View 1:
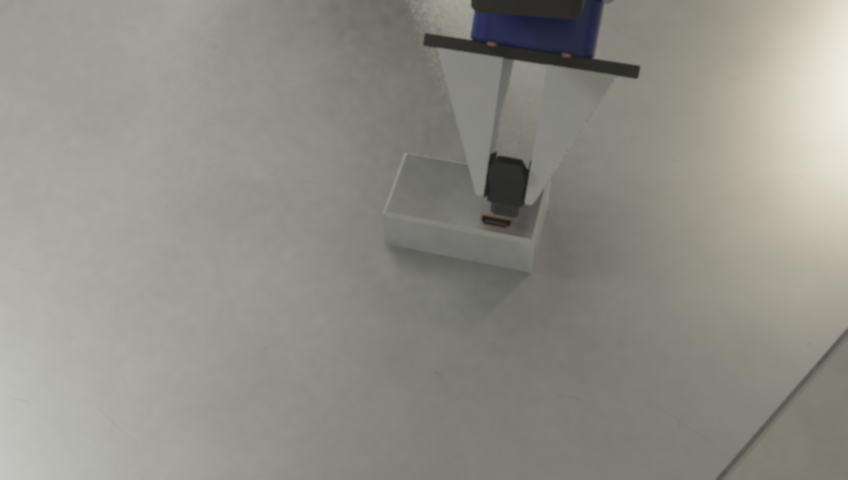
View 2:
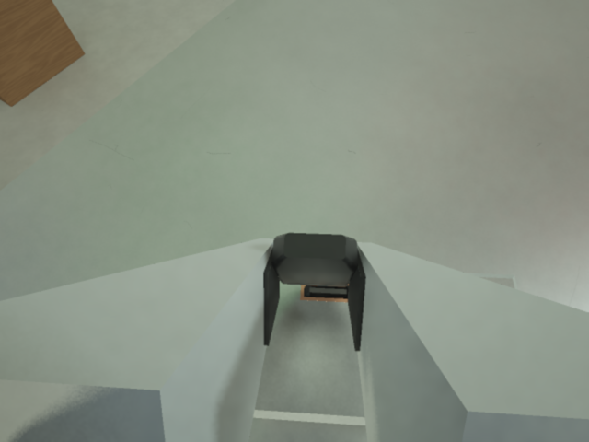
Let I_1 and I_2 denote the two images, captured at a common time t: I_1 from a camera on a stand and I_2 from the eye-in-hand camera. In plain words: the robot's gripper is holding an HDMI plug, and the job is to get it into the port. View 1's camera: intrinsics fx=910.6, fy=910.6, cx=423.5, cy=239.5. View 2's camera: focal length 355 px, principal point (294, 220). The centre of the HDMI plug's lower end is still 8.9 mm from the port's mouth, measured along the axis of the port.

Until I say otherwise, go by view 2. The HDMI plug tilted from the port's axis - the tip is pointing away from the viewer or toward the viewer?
away

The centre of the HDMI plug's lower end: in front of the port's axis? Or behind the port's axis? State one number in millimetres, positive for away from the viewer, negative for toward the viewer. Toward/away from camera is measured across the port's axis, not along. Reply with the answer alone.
0.2

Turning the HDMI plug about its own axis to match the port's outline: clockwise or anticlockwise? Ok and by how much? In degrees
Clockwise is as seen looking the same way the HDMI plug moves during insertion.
0 deg

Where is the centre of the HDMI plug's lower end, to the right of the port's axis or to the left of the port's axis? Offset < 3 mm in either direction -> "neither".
left

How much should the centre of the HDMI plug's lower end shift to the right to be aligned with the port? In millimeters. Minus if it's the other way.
4.2
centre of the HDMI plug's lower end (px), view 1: (504, 213)
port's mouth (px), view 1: (495, 221)
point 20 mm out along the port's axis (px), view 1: (496, 197)
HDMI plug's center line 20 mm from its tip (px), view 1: (507, 183)
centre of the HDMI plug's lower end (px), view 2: (314, 278)
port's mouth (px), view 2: (328, 289)
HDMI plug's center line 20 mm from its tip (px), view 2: (314, 262)
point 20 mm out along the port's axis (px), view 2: (331, 265)
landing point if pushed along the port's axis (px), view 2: (314, 287)
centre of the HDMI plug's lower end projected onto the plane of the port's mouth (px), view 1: (503, 224)
